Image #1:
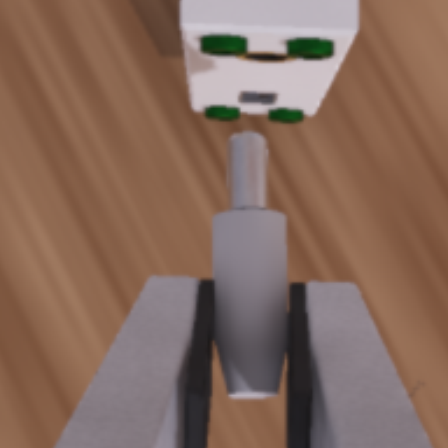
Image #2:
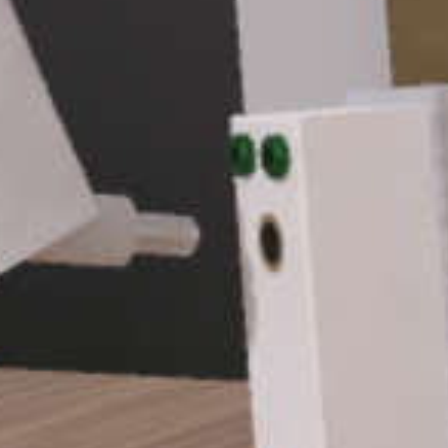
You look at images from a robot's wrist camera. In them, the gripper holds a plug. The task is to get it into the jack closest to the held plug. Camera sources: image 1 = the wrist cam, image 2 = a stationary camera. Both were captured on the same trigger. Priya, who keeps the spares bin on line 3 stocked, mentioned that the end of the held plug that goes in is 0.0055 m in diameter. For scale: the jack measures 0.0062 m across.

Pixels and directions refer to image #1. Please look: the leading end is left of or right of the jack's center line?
left
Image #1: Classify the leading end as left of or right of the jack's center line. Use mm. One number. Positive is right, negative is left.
-2.2
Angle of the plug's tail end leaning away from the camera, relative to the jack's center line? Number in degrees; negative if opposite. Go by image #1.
-9.5
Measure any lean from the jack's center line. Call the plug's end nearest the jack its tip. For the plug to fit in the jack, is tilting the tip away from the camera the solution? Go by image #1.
No
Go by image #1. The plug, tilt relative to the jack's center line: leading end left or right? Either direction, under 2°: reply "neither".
left
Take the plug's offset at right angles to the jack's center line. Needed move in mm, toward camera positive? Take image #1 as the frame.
-1.9 mm
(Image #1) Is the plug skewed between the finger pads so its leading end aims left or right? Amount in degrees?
left, 3.5°
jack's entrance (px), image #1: (266, 57)
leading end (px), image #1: (246, 136)
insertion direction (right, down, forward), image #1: [0.04, -0.98, 0.19]
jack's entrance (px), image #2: (270, 243)
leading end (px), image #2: (192, 236)
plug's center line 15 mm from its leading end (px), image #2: (96, 229)
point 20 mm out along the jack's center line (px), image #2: (141, 257)
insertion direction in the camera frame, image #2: [0.93, -0.03, 0.37]
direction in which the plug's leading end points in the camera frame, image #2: [0.90, 0.14, 0.41]
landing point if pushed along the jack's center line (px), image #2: (262, 229)
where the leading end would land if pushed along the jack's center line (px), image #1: (249, 54)
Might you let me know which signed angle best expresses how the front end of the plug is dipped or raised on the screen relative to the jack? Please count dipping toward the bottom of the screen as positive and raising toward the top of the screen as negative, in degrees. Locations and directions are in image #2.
+9.2°
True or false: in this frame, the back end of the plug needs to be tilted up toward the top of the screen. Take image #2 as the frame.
False
